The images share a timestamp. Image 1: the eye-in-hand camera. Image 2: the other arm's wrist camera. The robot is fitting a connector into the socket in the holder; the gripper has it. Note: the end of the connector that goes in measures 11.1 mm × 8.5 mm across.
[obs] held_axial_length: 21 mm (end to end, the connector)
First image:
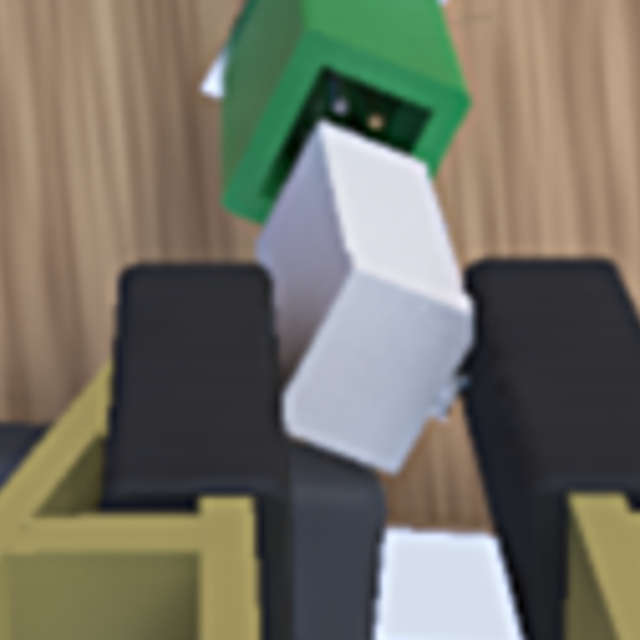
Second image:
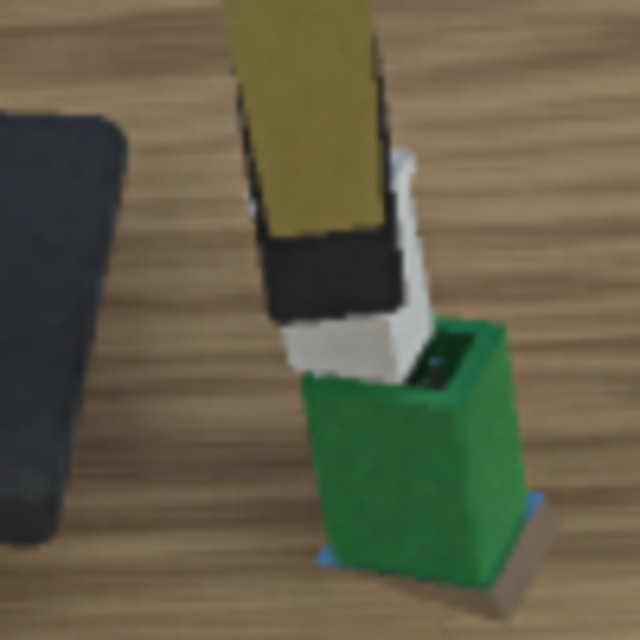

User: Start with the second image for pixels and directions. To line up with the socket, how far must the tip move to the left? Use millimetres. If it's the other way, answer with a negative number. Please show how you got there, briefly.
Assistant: Tip at [362, 351], socket at [402, 355]
Gap along the axis ≈ 0.7 mm
Pushed straight in, it lands at [363, 357]
Its miss has a component of 39.2 px to the left
Scale that way ≈ 10.75 px/mm
Offset = 39.2 / 10.75 = 3.6 mm
Final answer: -3.6

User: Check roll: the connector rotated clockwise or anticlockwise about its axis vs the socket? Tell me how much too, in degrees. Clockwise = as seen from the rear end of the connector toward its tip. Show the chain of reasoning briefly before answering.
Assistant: Across its tip, its midline runs from [308, 344] to [417, 359]
Matched to the socket, that would run from [308, 344] to [418, 358]
So it's rolled about 1° clockwise
Final answer: 1° clockwise

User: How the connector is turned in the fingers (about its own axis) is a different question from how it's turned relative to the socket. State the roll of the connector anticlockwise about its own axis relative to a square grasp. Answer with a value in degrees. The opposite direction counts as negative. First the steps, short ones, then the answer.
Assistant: Across its tip, its midline runs from [308, 344] to [417, 359]
Square in the fingers, that would run from [304, 360] to [421, 342]
So it's rolled about 26° clockwise
Final answer: -26
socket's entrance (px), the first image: [345, 153]
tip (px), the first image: [338, 201]
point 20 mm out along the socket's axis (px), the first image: [368, 304]
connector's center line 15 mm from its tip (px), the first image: [364, 321]
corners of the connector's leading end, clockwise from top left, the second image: [325, 317], [434, 331], [401, 387], [291, 371]
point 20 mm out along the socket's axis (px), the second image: [376, 176]
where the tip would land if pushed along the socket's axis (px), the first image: [338, 197]
